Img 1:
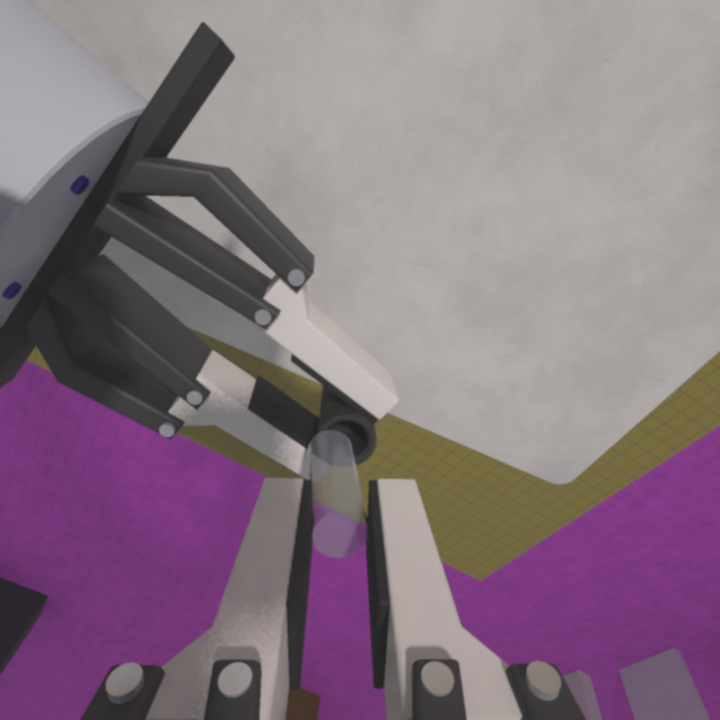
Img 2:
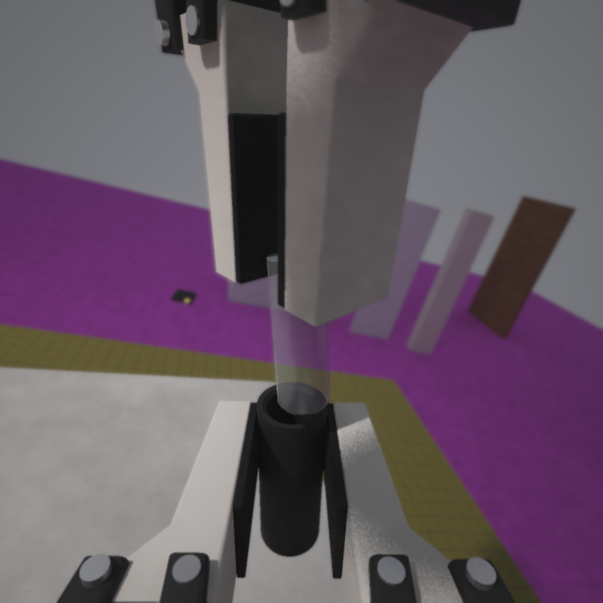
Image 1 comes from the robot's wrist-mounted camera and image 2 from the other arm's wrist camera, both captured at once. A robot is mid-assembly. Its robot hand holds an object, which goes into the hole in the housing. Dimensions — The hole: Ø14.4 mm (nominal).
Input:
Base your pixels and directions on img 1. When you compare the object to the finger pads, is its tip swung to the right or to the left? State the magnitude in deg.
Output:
Left, 6°
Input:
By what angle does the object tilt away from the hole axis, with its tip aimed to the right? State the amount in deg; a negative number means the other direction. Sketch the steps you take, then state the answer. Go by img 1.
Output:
Tip at x=329, y=447
30 mm back along its center line: x=337, y=509
If it were straight, that would be at x=326, y=510
The difference has a component of 11.6 px to the right
At about 3.88 px/mm, that's 11.6 / 3.88 = 3.0 mm
Its rear end leans asin(3.0 / 30) = 6° that way, so its tip points to the left
Answer: -6
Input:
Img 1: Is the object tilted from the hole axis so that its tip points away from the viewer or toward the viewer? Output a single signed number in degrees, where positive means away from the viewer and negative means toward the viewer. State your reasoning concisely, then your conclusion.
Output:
If it were straight, the object would be seen about 32° from end-on
It's seen about 32° from end-on
Its rear end leans 32 - 32 = 0°
Answer: 0
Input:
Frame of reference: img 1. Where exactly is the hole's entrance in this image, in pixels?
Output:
x=346, y=441
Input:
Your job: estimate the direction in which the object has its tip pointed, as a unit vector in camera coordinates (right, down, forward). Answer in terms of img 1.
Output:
[-0.12, -0.35, 0.93]
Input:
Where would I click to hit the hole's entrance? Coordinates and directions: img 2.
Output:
x=292, y=403
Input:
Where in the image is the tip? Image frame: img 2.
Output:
x=304, y=400
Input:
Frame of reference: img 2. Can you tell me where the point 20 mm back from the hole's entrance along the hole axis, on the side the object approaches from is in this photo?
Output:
x=293, y=341
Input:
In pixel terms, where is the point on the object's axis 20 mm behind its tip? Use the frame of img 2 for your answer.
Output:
x=300, y=332
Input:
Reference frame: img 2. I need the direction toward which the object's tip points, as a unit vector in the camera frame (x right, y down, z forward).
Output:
[0.05, 0.94, 0.35]
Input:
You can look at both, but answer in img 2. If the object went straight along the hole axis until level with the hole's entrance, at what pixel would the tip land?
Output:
x=303, y=414
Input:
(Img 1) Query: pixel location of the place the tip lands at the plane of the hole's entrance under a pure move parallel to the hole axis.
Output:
x=330, y=440
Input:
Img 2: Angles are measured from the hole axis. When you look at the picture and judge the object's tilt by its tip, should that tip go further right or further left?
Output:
The tip should go further left.
